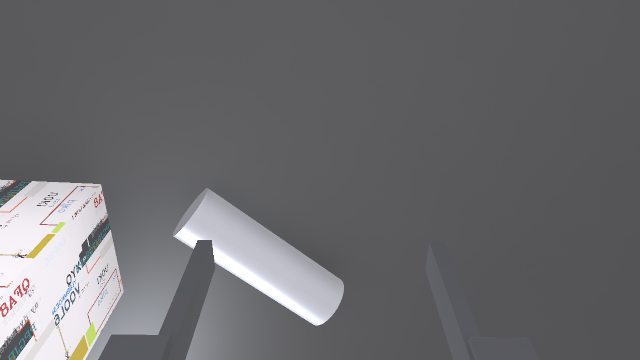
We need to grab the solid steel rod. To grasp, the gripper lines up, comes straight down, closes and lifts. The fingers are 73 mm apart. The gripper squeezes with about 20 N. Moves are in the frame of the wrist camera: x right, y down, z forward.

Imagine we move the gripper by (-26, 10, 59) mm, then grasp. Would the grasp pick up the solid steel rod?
Yes.
